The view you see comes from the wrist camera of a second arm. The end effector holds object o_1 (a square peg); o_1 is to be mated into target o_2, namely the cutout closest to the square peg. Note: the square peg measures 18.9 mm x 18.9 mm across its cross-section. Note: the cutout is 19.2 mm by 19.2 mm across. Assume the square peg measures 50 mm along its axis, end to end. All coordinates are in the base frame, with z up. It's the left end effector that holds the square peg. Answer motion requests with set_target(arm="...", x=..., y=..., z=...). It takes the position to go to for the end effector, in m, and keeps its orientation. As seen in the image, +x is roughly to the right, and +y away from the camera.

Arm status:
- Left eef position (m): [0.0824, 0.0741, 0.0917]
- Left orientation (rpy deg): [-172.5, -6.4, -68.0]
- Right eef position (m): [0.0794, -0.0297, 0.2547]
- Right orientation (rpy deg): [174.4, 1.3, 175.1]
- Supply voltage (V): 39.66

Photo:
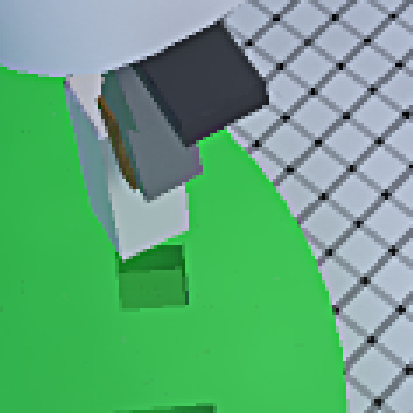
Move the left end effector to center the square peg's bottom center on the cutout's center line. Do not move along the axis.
set_target(arm="left", x=0.0855, y=0.0740, z=0.0917)
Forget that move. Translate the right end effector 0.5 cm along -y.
set_target(arm="right", x=0.0794, y=-0.0347, z=0.2547)
